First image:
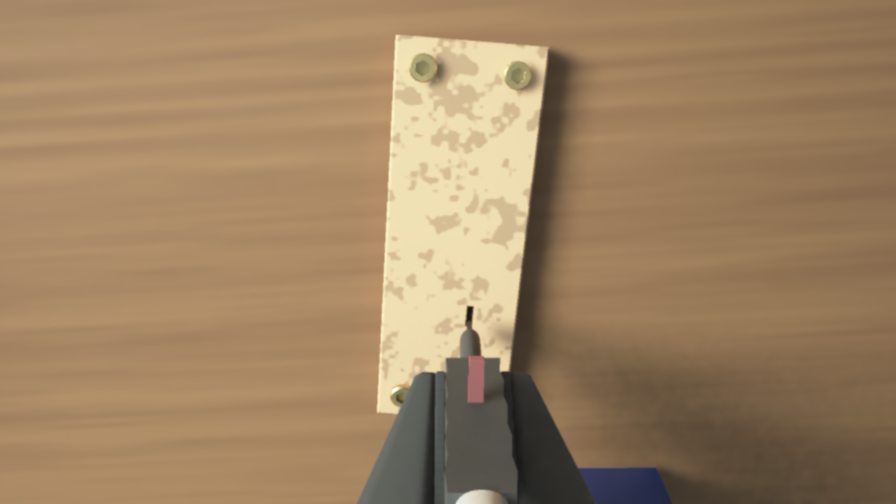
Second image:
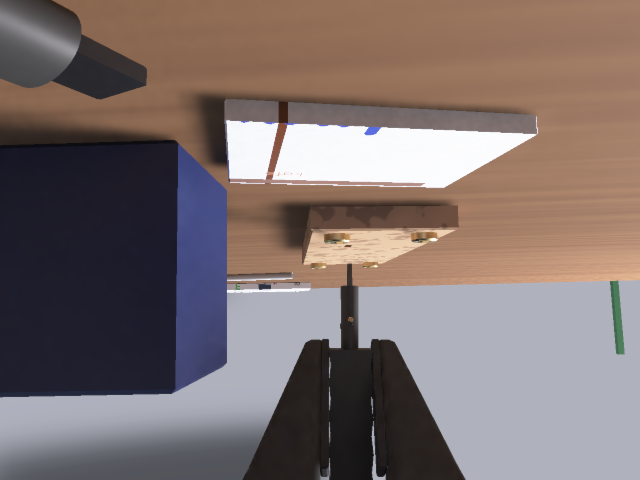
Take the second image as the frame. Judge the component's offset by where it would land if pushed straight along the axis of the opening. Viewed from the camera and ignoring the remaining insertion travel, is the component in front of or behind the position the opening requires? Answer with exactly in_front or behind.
in_front

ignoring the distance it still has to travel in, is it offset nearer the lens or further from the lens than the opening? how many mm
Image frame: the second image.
nearer the lens, 1 mm

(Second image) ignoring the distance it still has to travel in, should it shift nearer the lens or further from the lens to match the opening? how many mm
further from the lens, 1 mm

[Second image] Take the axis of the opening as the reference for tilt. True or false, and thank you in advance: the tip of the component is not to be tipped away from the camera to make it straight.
True
